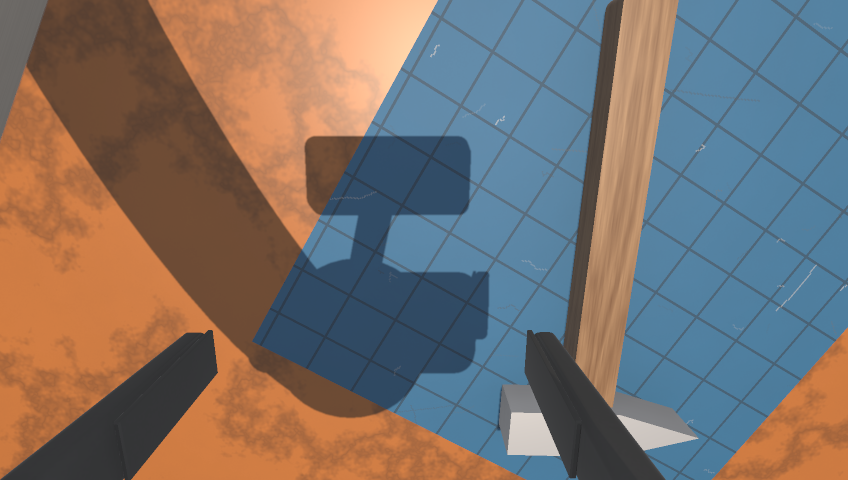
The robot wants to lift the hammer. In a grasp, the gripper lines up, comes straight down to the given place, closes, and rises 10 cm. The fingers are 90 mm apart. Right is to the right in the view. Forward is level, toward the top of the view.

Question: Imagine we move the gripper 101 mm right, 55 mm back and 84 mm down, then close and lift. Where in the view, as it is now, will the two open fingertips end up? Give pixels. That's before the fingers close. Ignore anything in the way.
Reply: (502, 367) and (679, 367)

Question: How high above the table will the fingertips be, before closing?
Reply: 10 mm

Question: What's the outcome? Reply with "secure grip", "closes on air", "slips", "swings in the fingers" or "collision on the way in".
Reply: secure grip
